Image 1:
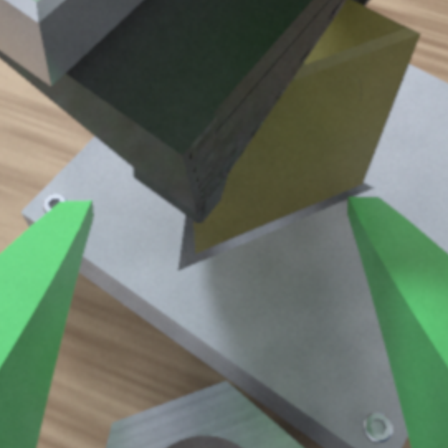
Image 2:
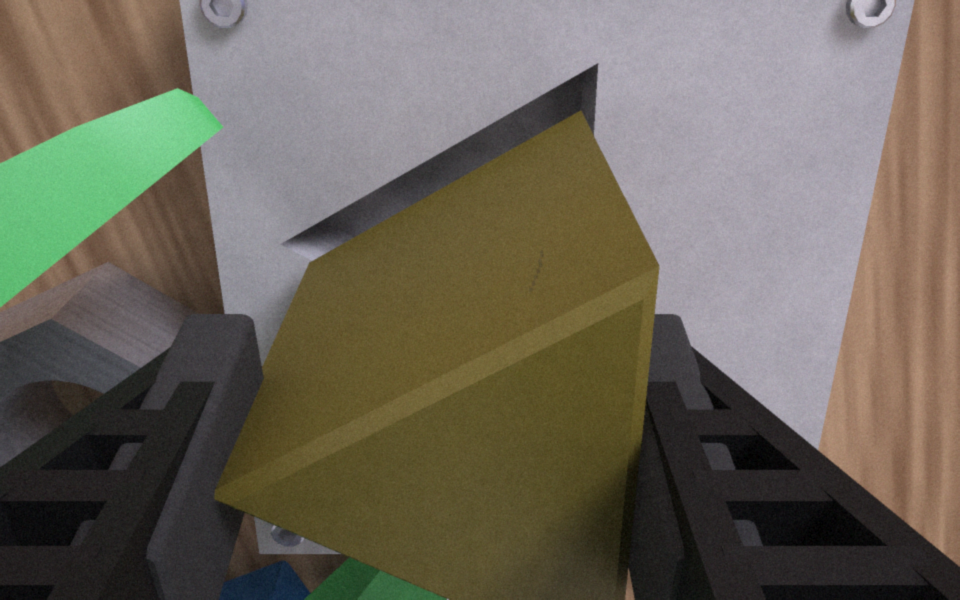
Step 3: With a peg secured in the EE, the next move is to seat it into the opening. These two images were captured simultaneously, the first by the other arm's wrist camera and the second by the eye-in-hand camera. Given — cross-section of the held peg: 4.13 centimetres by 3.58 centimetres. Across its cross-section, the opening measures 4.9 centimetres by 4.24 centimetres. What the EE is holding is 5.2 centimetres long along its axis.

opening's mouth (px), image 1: (251,177)
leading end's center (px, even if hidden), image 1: (257,177)
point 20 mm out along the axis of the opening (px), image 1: (256,129)
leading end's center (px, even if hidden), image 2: (484,258)
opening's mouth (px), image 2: (484,244)
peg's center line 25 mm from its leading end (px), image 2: (487,347)
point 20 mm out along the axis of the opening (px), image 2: (486,308)
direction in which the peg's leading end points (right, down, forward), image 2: [0.00, -0.43, 0.90]
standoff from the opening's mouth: 1.6 mm
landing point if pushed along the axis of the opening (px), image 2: (484,254)
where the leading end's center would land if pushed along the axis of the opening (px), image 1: (257,181)
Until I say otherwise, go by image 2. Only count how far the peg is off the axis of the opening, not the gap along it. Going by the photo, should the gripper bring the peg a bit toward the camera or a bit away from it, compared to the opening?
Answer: A bit toward the camera, 1.5 mm.
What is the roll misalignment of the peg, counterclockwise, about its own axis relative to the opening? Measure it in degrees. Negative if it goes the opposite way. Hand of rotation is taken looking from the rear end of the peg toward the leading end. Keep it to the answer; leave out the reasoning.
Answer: 0
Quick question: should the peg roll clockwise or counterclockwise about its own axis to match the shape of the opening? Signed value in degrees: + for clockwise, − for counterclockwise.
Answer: 0
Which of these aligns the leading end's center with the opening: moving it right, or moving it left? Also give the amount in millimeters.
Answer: 0.0 mm
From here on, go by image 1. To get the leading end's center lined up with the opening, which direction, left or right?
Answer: left
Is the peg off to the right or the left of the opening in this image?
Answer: The right
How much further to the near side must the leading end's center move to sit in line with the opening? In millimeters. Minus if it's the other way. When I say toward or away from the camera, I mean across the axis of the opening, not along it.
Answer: -0.7
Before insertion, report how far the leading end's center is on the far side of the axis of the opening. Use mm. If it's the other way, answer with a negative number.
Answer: -0.7
